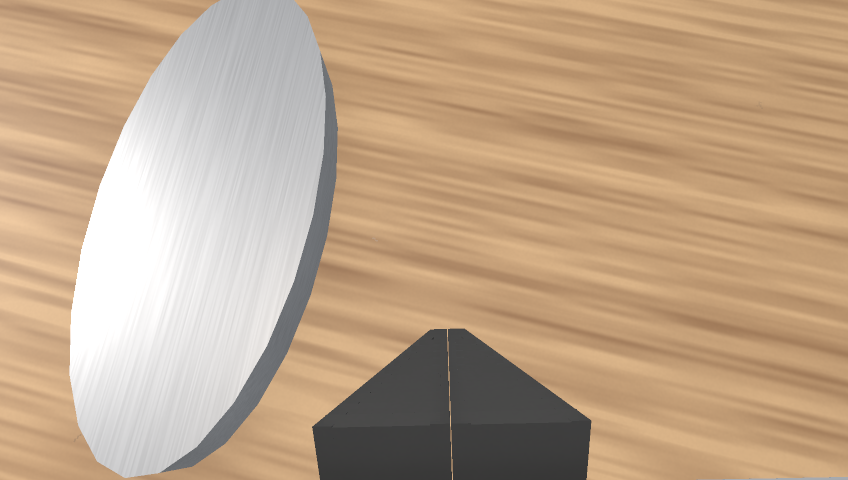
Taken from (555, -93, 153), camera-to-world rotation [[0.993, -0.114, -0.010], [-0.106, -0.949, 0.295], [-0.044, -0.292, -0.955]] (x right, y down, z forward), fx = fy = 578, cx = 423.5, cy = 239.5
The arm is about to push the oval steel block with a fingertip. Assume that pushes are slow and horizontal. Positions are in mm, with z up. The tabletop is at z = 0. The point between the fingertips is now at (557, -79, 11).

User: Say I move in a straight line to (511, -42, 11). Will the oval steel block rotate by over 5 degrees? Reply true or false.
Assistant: false

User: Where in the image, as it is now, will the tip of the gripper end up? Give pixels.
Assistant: (258, 233)

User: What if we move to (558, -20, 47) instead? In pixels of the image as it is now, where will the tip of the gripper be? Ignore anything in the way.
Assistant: (421, 57)
